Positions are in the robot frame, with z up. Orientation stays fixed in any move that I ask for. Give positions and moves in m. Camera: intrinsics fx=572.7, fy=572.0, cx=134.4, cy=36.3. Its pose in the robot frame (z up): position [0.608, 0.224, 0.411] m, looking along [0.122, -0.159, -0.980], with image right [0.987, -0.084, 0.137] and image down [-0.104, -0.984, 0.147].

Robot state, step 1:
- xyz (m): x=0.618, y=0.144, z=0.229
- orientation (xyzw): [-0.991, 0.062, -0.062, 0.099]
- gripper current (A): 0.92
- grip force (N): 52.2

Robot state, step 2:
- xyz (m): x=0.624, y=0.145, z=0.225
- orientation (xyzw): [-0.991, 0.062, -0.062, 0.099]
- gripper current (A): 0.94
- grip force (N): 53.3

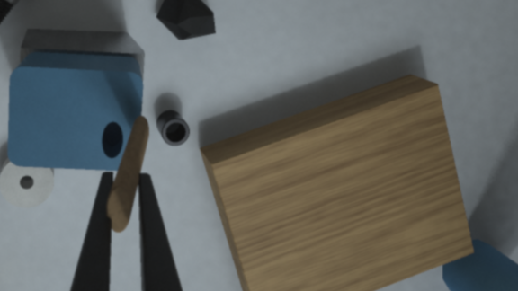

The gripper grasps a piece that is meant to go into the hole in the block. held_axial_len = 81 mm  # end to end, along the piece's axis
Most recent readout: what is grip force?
53.3 N
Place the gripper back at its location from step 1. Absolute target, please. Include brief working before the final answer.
Now at x=0.624, y=0.145, z=0.225
Move by x=-0.006, y=-0.001, z=0.004
x: 0.624 - 0.006 = 0.618
y: 0.145 - 0.001 = 0.144
z: 0.225 + 0.004 = 0.229
Final answer: x=0.618, y=0.144, z=0.229
